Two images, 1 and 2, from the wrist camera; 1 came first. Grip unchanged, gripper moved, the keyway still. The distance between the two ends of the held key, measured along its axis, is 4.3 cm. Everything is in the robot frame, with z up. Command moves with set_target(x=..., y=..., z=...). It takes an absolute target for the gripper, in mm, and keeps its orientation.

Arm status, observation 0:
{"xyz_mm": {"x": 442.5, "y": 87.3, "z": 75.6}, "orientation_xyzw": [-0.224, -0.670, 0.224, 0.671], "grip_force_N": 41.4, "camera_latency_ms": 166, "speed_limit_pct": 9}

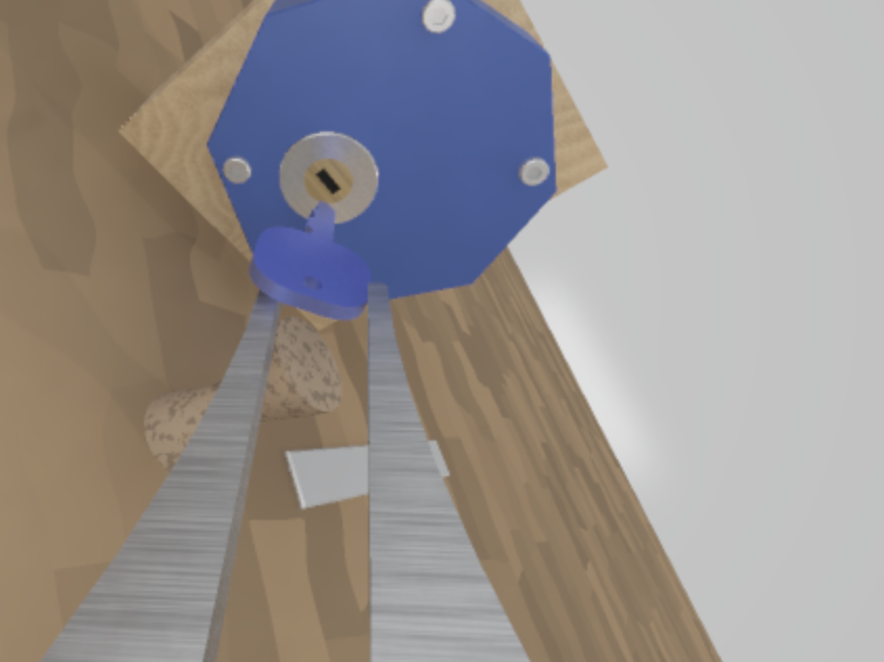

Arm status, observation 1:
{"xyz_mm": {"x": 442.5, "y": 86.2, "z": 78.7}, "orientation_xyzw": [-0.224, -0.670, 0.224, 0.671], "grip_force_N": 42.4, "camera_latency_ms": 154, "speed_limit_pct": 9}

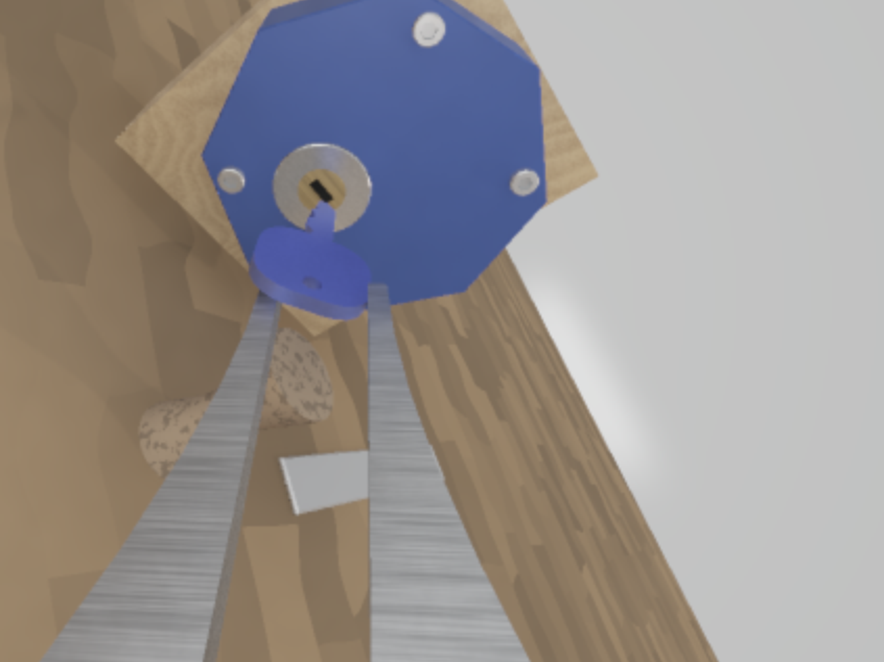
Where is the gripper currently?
{"x": 442.5, "y": 86.2, "z": 78.7}
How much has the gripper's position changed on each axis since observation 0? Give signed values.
{"x": 0.0, "y": -1.1, "z": 3.1}
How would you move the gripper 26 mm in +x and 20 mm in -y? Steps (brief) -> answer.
Now at {"x": 442.5, "y": 86.2, "z": 78.7}
Move by {"x": 26.0, "y": -20.0, "z": 0.0}
x: 442.5 + 26.0 = 468.5
y: 86.2 - 20.0 = 66.2
z: 78.7 + 0.0 = 78.7
=> set_target(x=468.5, y=66.2, z=78.7)
